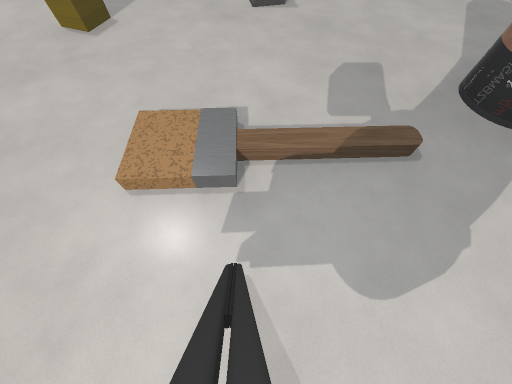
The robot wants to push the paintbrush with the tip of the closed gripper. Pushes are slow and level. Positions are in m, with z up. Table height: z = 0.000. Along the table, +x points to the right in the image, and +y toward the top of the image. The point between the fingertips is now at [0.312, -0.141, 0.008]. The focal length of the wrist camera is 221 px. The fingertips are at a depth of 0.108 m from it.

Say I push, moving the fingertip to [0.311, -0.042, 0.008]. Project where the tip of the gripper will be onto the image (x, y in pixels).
[240, 125]

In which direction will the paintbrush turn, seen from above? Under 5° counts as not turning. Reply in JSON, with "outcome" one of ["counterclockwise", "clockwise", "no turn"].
{"outcome": "no turn"}

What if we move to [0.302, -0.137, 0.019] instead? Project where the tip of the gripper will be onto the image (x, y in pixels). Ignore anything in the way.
[211, 254]
